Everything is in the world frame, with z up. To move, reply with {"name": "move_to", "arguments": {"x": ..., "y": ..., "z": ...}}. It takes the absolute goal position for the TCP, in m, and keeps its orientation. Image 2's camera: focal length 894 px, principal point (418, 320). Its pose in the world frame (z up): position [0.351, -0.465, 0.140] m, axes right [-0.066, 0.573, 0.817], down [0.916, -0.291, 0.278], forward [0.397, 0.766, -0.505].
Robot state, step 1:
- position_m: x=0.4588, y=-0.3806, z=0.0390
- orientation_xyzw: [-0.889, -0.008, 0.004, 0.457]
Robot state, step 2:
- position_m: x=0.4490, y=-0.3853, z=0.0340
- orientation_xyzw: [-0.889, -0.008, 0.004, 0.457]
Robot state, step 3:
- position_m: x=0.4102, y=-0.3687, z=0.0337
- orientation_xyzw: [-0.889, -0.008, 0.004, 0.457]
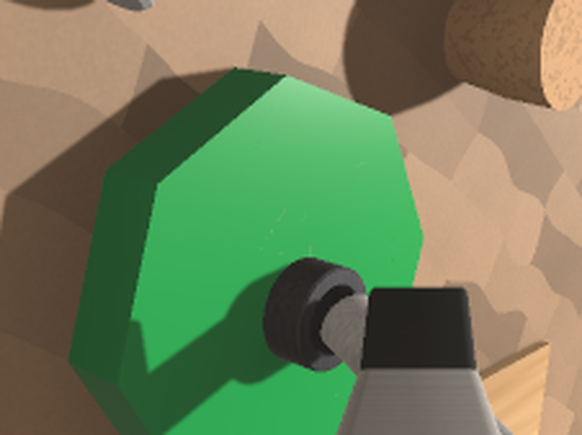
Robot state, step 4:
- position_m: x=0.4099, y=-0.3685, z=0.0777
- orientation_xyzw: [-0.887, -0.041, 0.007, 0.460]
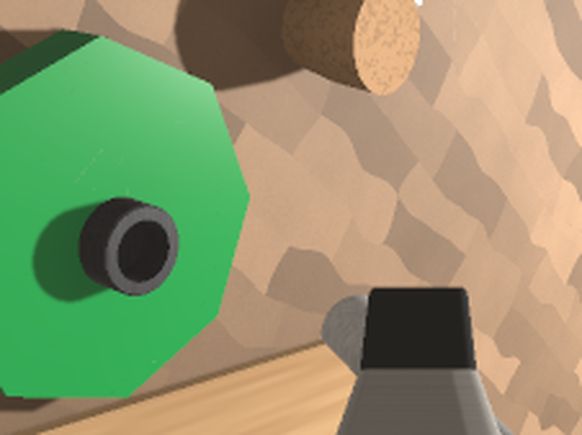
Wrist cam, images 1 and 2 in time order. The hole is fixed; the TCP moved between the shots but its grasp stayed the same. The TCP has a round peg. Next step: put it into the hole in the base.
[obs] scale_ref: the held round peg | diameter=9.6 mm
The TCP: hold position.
{"name": "move_to", "arguments": {"x": 0.4099, "y": -0.3685, "z": 0.0777}}
